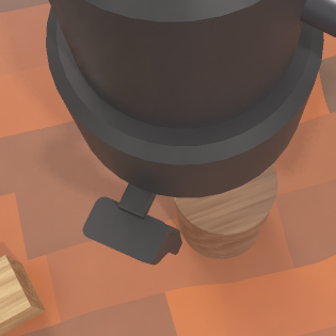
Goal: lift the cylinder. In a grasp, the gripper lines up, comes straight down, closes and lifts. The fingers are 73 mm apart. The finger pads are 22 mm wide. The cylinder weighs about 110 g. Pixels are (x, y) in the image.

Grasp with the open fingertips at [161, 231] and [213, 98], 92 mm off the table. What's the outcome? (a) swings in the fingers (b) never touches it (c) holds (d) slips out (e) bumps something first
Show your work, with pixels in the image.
Way in: clear.
Between the pads: nothing. They close 9 mm short of it.
Answer: b
